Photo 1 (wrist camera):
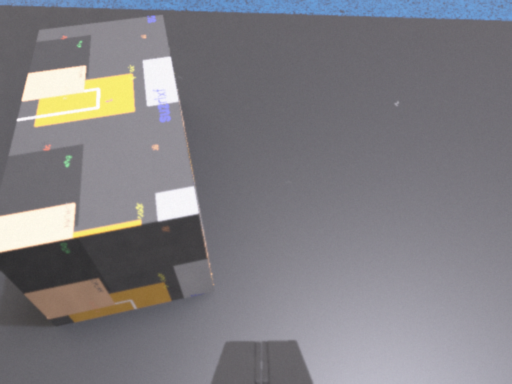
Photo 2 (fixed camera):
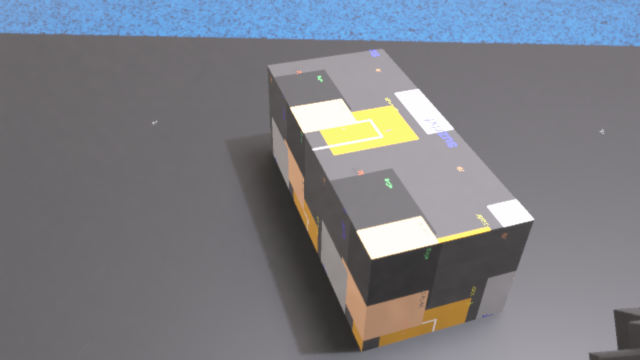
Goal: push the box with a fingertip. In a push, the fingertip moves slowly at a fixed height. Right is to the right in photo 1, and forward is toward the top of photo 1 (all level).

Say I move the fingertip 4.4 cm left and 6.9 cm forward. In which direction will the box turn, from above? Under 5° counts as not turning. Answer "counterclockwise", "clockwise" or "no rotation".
no rotation
